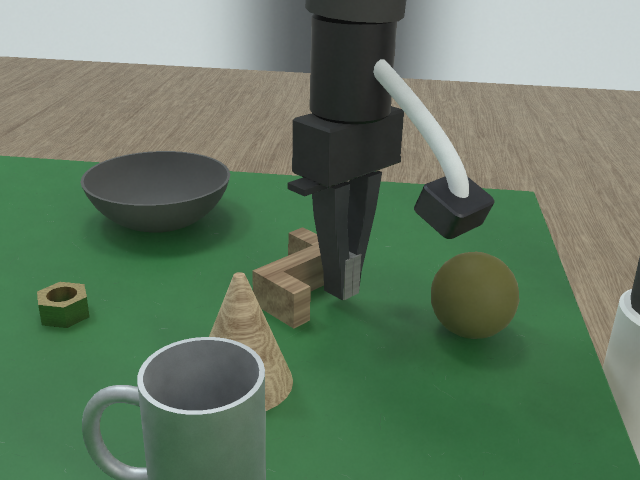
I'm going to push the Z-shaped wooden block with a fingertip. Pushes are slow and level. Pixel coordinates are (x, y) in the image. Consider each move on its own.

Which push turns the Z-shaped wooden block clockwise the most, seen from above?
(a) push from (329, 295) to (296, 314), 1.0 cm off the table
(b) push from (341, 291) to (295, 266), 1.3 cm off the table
(a)

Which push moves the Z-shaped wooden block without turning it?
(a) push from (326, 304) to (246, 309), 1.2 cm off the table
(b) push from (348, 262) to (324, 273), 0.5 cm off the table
(b)

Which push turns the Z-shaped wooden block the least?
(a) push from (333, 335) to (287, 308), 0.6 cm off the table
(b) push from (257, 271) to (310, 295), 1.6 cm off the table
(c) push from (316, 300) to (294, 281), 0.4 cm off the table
(c)

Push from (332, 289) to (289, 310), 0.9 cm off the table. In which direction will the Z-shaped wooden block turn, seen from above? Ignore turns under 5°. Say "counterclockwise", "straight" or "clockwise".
clockwise

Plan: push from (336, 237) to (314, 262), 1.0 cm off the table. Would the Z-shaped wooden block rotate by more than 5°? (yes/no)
no

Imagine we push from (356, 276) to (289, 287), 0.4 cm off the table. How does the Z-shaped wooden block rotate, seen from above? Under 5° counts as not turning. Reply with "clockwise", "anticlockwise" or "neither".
anticlockwise

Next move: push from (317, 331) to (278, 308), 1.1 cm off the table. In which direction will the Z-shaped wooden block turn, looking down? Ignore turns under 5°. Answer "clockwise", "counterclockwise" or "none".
clockwise

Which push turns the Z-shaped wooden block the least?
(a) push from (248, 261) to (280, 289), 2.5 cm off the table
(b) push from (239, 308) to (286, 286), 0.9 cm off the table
(b)
